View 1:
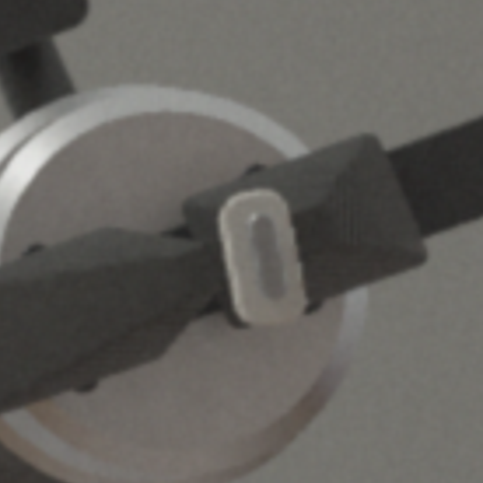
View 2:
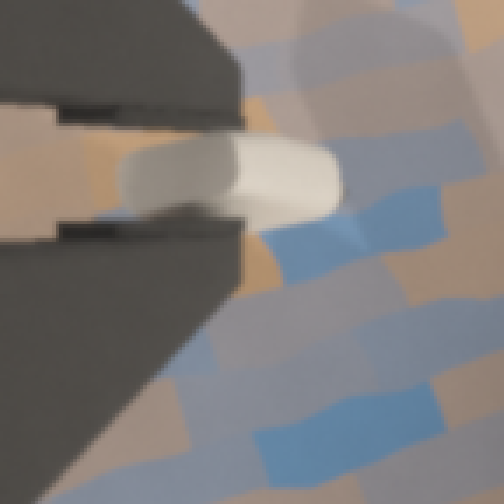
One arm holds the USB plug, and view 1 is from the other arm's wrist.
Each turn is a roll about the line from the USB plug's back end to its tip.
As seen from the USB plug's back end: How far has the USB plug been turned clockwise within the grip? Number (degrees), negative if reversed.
-11
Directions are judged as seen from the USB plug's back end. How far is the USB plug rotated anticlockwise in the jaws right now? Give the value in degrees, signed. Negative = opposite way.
11
